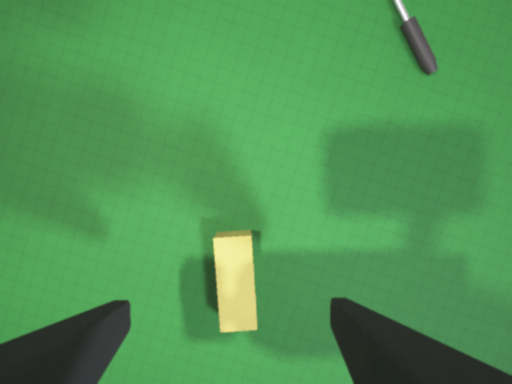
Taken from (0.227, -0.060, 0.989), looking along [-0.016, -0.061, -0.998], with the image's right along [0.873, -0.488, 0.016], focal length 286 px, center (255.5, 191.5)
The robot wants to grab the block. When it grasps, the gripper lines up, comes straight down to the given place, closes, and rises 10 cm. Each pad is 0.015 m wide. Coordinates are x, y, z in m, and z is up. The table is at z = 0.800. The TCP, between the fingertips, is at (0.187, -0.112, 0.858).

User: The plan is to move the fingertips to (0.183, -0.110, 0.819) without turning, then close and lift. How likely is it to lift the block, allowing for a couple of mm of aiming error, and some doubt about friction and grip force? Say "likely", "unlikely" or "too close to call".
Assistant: too close to call

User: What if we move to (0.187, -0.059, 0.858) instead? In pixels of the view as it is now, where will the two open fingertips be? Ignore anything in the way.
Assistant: (70, 216) and (276, 215)
